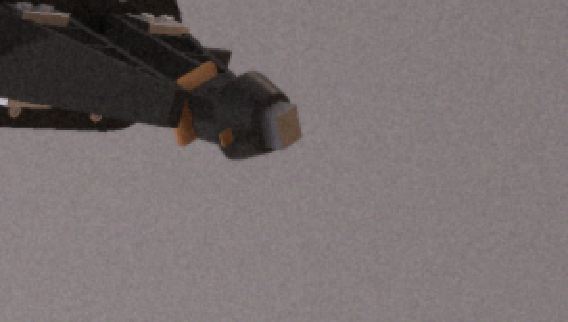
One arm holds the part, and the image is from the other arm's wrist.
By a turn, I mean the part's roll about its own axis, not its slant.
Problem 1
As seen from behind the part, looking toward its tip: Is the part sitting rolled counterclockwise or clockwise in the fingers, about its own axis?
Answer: Clockwise
